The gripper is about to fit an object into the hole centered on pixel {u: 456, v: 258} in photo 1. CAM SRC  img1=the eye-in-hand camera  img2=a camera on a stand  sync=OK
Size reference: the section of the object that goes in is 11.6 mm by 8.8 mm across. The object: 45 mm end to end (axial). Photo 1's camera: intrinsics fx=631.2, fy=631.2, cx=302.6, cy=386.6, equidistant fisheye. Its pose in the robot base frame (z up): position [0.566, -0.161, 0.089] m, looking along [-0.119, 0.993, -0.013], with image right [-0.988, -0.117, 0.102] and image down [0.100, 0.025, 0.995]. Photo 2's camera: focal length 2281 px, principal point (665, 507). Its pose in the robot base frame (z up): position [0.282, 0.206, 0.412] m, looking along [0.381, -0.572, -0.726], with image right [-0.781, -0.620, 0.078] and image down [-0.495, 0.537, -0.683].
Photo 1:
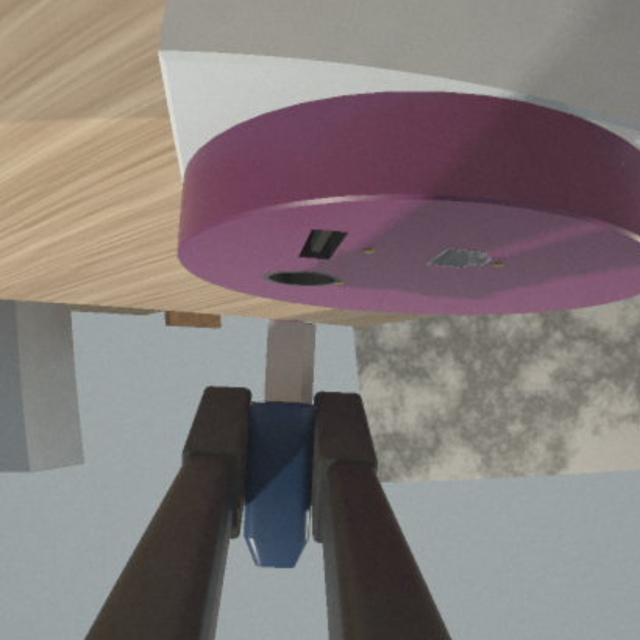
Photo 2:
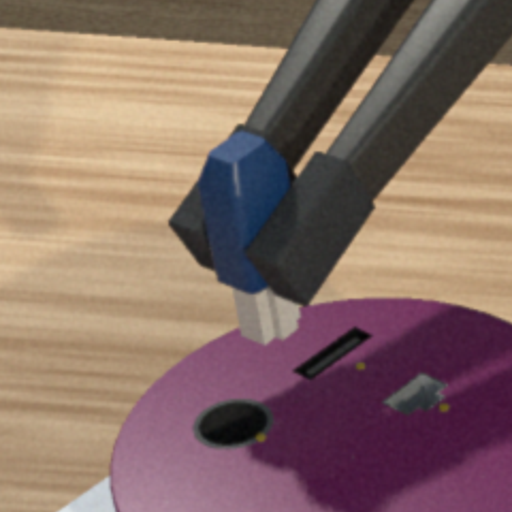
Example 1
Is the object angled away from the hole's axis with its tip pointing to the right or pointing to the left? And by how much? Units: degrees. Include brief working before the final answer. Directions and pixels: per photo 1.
Tip at (286, 323)
30 mm back along its center line: (278, 482)
If it were straight, that would be at (278, 482)
The difference has a component of 0.0 px to the left
At about 5.26 px/mm, that's 0.0 / 5.26 = 0.0 mm
Its rear end leans asin(0.0 / 30) = 0° that way
Final answer: 0 degrees
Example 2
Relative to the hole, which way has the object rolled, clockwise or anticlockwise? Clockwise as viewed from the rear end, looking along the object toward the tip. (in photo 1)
anticlockwise
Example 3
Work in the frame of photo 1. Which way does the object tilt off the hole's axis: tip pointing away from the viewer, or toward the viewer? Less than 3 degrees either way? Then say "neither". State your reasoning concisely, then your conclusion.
If it were straight, the object would be seen about 83° from end-on
It's seen about 83° from end-on
Its rear end leans 83 - 83 = 0°
Final answer: neither
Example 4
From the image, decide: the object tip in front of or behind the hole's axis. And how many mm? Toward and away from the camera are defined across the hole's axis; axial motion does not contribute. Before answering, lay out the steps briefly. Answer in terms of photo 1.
Photo 1: tip at (286, 323), hole at (456, 258)
Photo 2: tip at (271, 327), hole at (415, 393)
Let g be the gap along the axis, d the offset away from photo 1's camera, and s the offset to the right in photo 1
s ≈ -31.1 mm
In photo 1 it looks 12.5 mm out along the axis: 0.97 g + 0.24 d + 0.03 s = 12.5
In photo 2 it looks 18.4 mm out along the axis: 0.79 g - 0.5 d - 0.36 s = 18.4
Solving: g = 12.5 mm, d = 5.4 mm
Final answer: behind, 5.4 mm
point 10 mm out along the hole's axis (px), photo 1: (455, 312)
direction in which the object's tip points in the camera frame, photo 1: [0.05, -1.00, 0.03]
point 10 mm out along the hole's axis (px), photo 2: (409, 357)
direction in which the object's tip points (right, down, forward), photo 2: [0.04, 0.75, 0.66]
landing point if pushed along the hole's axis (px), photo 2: (280, 373)
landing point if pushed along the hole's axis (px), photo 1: (289, 259)
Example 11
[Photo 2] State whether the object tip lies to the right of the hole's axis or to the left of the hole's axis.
left
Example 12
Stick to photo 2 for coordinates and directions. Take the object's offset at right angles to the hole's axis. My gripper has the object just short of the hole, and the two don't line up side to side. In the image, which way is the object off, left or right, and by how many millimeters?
Left, 27.9 mm
